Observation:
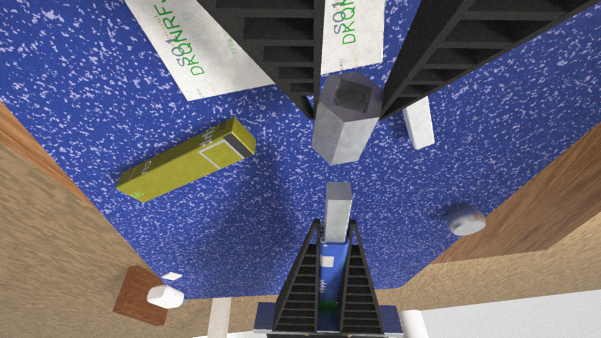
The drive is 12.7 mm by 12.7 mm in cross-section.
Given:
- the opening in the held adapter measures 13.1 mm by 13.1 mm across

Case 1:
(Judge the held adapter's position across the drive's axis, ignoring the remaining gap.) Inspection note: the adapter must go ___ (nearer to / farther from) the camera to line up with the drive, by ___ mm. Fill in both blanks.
Nearer to, 6 mm
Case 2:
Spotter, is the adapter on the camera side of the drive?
No
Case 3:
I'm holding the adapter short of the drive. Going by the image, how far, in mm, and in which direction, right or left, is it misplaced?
3 mm, left
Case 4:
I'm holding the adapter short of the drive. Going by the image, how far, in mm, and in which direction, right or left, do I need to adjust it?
3 mm, right
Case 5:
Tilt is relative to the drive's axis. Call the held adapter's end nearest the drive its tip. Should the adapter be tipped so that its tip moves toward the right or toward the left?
Its tip should move toward the right.
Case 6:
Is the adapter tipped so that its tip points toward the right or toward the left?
Its tip points toward the left.
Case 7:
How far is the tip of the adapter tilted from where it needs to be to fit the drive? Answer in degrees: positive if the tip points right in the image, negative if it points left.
-7.0°
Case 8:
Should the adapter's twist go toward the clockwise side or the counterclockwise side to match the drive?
counterclockwise
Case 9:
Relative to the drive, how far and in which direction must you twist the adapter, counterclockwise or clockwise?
Twist it 14.6° counterclockwise.
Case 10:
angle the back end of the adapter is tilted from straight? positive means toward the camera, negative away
+19.0°
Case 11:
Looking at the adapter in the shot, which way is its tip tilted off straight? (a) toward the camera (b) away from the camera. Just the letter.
b
